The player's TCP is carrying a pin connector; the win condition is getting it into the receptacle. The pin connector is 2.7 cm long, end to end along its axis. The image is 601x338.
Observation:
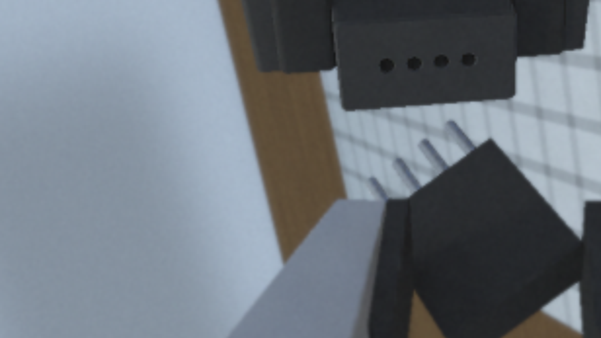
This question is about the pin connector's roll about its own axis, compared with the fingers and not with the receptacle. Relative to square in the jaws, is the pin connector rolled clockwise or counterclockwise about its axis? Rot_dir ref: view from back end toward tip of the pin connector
Counterclockwise
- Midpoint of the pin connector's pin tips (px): (410, 154)
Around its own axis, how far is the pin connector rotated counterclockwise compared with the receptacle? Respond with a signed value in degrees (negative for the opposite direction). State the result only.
+27
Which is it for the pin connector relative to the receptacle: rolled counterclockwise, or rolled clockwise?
Counterclockwise
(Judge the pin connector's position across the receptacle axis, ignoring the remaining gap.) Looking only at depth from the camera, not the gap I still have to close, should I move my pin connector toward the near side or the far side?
Toward the far side.
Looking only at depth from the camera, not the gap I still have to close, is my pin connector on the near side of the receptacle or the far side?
It's on the near side.
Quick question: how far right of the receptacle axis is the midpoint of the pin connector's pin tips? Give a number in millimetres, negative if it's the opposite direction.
-4.1
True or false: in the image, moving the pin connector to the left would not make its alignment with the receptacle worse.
False
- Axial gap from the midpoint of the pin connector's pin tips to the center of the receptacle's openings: 24.4 mm
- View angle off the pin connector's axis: 38°
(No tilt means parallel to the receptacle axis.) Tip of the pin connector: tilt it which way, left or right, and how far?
16° to the right
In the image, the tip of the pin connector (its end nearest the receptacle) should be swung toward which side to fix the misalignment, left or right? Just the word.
right
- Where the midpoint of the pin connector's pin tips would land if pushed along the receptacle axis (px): (392, 50)
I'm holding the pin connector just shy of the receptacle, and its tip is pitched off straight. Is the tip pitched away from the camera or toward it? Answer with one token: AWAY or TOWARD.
TOWARD
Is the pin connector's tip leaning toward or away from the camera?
It's leaning toward the camera.
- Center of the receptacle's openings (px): (428, 63)
